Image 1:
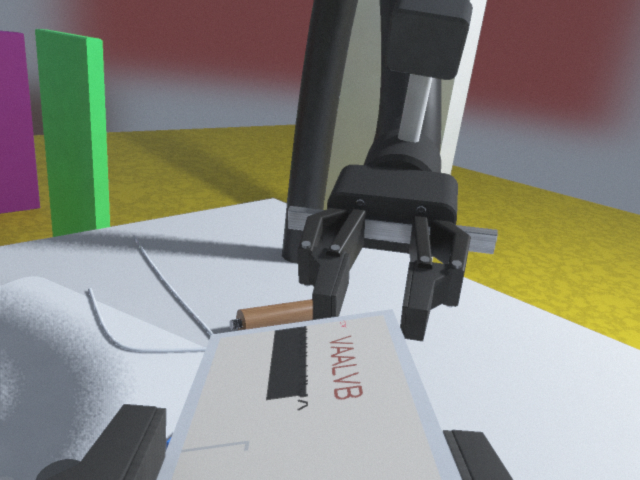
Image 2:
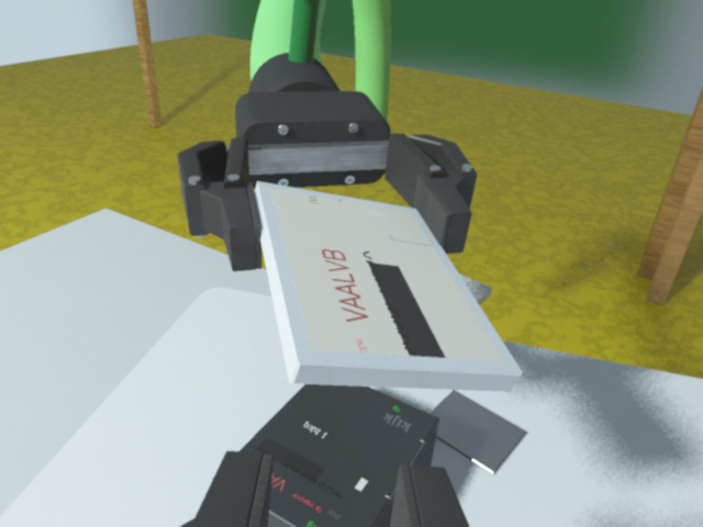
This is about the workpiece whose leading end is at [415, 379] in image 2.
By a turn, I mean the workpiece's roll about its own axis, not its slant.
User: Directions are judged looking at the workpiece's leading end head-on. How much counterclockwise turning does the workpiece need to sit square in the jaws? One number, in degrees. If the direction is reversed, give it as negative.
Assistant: 14.2
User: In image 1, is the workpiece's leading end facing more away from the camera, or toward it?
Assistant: Away
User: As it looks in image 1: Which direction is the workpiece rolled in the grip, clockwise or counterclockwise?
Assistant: Counterclockwise
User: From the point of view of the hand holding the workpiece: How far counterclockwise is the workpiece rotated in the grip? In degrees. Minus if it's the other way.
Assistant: 14.2
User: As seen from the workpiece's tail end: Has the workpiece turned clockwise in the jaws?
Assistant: No
